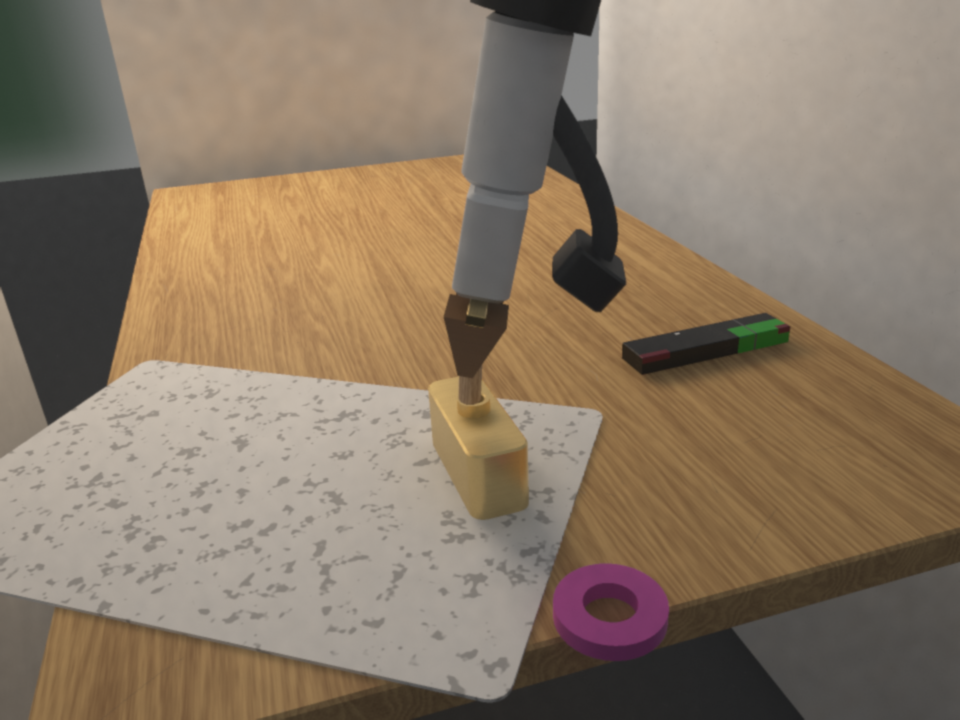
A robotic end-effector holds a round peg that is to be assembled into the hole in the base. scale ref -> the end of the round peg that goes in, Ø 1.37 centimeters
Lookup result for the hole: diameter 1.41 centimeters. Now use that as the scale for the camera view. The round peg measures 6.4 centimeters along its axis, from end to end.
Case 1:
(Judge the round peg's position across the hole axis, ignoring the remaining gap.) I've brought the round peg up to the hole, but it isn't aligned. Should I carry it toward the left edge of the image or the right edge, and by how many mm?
The right edge, 2.2 mm

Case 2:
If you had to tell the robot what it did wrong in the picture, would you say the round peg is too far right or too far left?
I'd say it's too far left.

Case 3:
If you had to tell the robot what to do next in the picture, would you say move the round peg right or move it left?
I'd say move it right.

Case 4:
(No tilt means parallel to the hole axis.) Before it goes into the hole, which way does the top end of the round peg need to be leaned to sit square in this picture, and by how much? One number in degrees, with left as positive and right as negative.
3.7°

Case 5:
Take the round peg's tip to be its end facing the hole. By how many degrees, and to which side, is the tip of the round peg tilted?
3.7° to the left

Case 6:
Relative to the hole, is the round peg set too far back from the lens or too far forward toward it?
Too far forward toward the lens, 15.0 mm.

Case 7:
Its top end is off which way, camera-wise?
Toward the camera.

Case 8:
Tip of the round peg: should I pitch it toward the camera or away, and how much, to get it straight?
Toward, 16.3°

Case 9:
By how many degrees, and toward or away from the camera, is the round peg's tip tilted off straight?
16.3 degrees, away from the camera.
